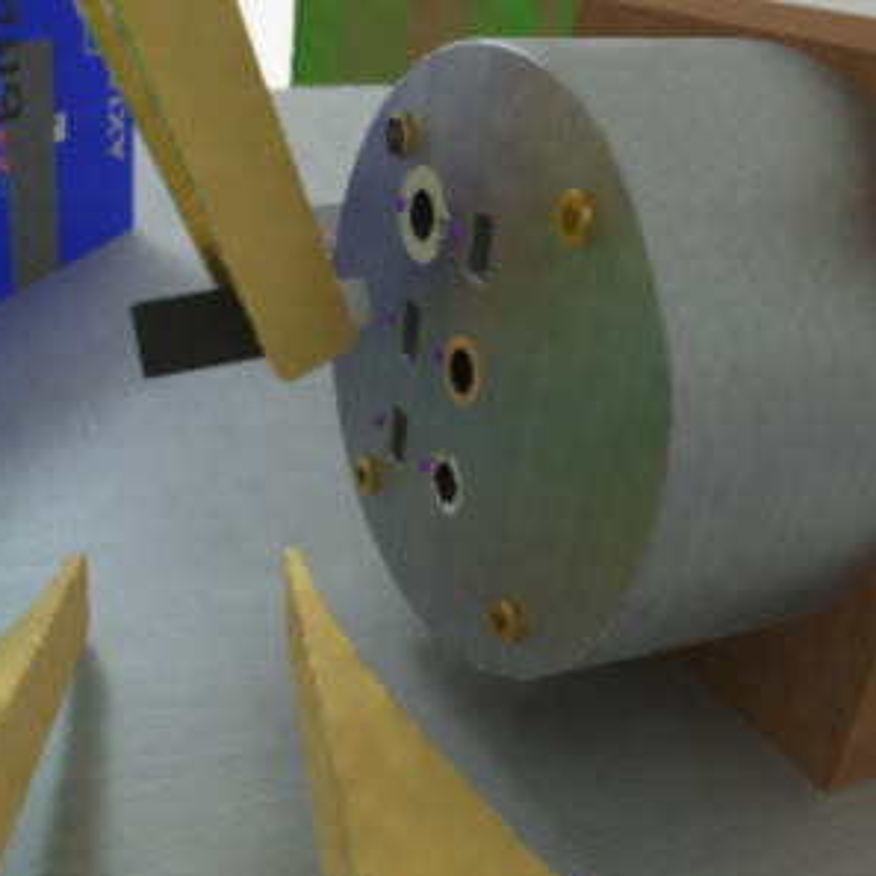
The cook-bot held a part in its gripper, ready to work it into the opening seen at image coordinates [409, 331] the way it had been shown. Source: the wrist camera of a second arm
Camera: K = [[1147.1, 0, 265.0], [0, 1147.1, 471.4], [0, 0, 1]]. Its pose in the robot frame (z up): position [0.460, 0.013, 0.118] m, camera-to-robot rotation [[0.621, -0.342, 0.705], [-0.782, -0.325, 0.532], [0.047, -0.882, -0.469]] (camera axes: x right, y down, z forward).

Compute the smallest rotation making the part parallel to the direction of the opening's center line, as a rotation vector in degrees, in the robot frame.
[3, 6, 3]
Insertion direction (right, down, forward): [0.93, -0.13, 0.34]

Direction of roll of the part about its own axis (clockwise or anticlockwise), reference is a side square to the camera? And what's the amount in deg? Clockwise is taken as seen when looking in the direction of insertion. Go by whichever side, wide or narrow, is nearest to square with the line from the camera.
Unclear from this view: probably between 7° clockwise and 21° anticlockwise. I'd look again from closer, or from another side.

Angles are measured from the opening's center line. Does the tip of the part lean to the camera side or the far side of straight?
It leans to the camera side, by 6°.

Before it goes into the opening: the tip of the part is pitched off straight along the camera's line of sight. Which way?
Toward the lens
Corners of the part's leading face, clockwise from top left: (356, 278), (365, 276), (373, 325), (364, 327)

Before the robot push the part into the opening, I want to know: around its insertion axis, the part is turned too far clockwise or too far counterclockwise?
Too far counterclockwise

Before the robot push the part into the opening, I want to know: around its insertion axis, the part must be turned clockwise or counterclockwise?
Clockwise

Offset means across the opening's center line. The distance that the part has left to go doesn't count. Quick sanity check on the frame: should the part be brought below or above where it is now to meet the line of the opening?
Below

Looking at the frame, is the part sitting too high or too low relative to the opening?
Too high
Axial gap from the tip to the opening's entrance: 3.9 mm

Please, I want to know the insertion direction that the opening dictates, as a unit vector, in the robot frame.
[0.86, -0.51, 0.00]
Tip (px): (364, 301)
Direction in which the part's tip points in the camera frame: [0.95, -0.20, 0.24]

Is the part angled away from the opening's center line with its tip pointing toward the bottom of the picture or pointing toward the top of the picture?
Up

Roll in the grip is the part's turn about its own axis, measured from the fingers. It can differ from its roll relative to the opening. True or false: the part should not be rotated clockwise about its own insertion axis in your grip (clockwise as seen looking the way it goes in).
False
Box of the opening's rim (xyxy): [398, 298, 419, 363]

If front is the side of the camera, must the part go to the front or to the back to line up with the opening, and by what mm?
To the front, 5.2 mm.

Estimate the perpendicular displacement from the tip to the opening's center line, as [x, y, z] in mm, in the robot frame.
[-3.3, -5.7, -2.4]
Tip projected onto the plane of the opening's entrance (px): (389, 299)
